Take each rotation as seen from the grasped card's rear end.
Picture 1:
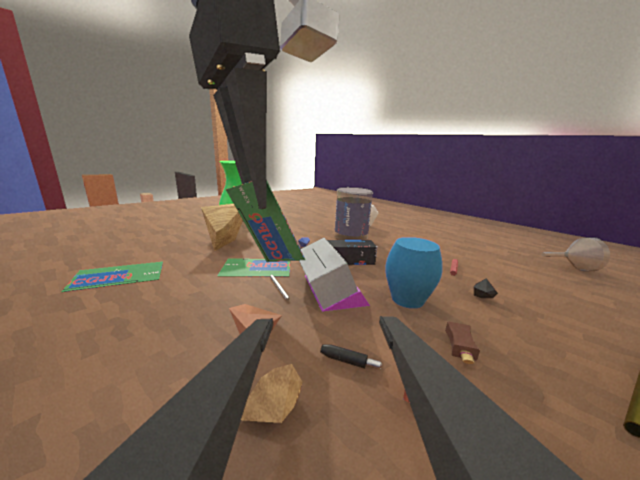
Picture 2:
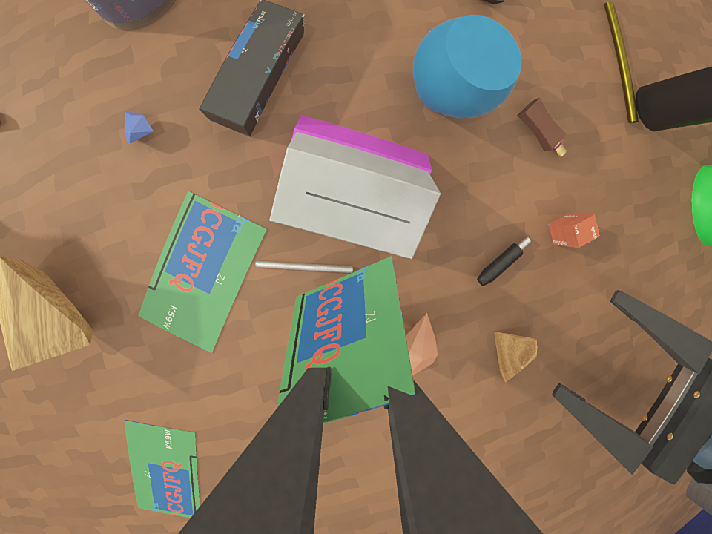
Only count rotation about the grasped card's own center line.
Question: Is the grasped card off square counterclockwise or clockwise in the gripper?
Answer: Counterclockwise
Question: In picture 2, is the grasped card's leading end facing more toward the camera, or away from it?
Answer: Away
